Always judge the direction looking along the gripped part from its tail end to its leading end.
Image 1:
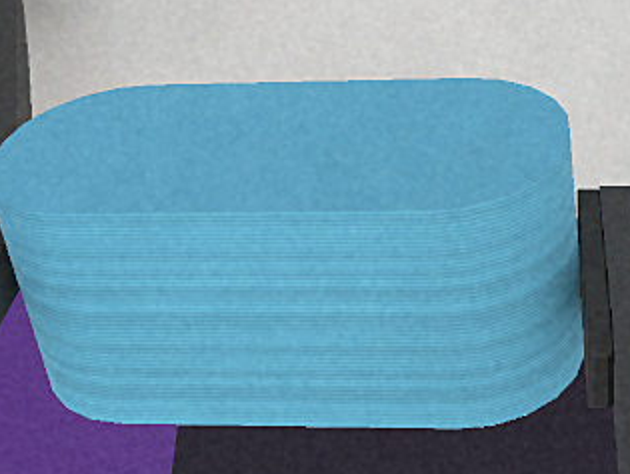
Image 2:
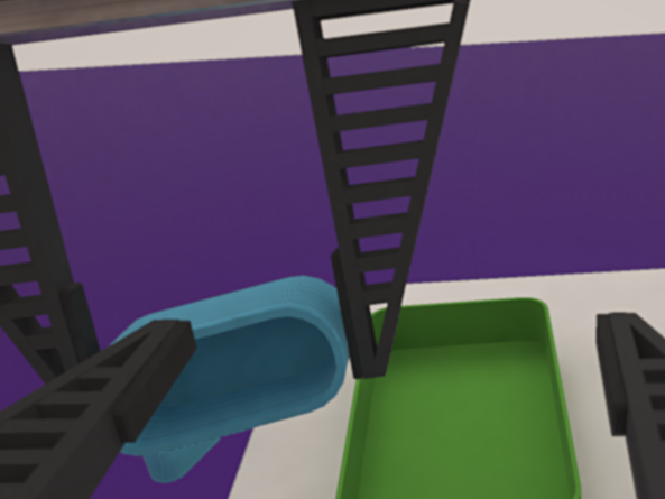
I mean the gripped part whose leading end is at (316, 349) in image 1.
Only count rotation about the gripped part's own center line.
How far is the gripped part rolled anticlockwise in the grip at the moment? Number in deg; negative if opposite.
-7

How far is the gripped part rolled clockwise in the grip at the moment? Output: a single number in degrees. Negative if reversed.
7
